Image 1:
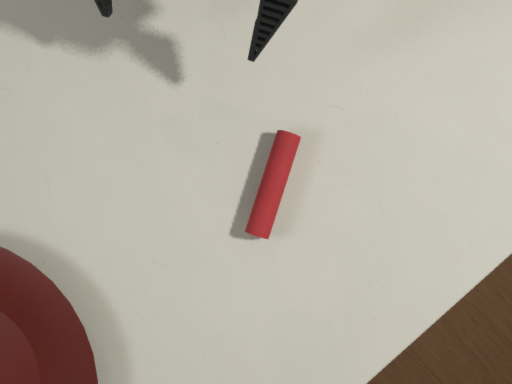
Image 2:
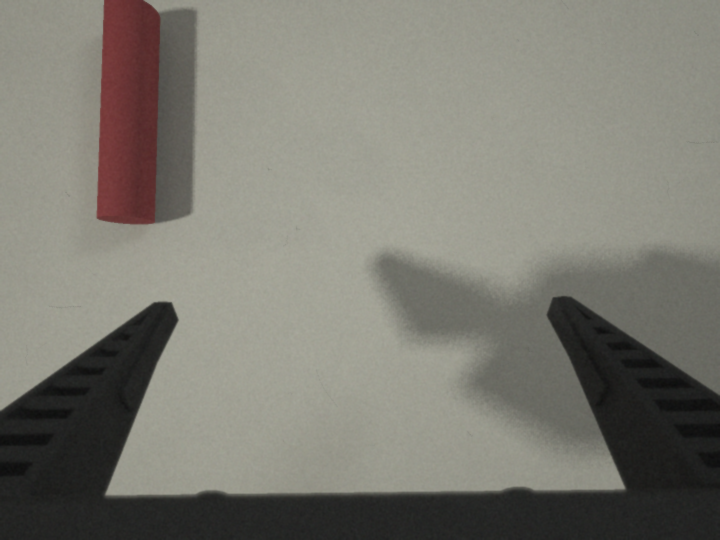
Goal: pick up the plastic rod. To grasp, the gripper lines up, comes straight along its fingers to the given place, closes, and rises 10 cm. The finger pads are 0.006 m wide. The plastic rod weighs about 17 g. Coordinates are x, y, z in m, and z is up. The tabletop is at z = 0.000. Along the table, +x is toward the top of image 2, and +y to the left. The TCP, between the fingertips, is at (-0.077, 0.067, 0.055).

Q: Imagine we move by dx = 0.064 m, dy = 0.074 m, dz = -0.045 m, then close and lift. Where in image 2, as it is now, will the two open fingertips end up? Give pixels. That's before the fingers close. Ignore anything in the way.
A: (30, 125) and (277, 121)

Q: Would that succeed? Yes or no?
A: Yes

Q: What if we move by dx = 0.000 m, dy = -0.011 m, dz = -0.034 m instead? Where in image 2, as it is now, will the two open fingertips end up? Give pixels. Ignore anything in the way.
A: (258, 305) and (534, 301)
